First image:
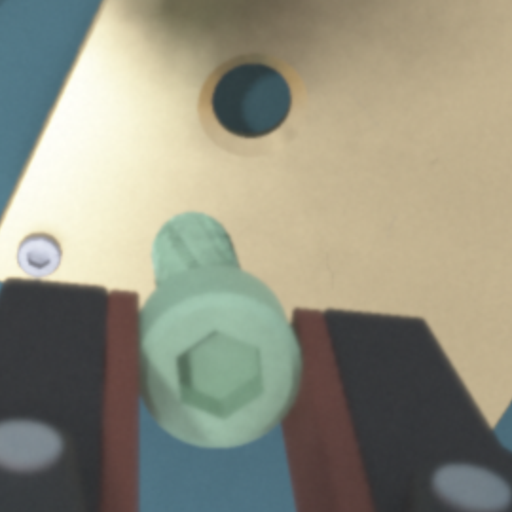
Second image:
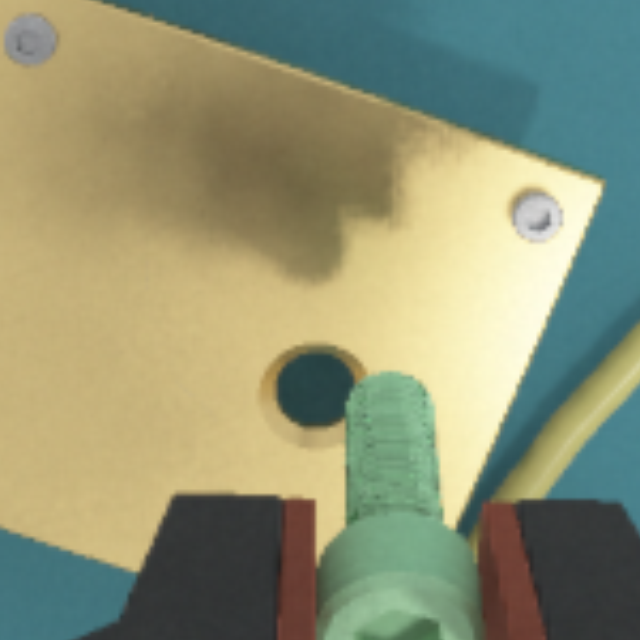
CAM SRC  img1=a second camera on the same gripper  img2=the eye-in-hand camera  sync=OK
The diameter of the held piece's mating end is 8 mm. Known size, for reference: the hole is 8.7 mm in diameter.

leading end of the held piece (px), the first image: (191, 249)
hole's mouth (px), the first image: (252, 106)
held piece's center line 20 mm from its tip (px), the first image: (207, 319)
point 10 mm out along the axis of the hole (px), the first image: (260, 139)
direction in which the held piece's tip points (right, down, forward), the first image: [0.01, -0.23, 0.97]
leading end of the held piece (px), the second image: (389, 406)
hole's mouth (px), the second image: (316, 396)
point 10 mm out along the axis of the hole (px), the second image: (316, 436)
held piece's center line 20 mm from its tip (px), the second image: (395, 541)
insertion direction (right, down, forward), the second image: [0.03, -0.36, 0.93]
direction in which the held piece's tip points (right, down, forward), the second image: [0.04, -0.50, 0.86]
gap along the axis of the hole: 0.0211 m
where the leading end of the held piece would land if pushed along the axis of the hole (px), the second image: (380, 326)
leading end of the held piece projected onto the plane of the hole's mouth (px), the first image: (185, 166)
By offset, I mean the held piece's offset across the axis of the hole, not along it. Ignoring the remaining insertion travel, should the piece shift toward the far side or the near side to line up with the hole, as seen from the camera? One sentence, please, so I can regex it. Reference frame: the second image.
It should shift toward the far side.
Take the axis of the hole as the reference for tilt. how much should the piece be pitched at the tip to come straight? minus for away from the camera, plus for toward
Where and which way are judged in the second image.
-9°
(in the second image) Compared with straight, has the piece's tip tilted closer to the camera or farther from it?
Closer to the camera.
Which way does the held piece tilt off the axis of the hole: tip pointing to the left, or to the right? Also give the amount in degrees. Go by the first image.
3° left
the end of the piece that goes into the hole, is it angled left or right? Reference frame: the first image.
left
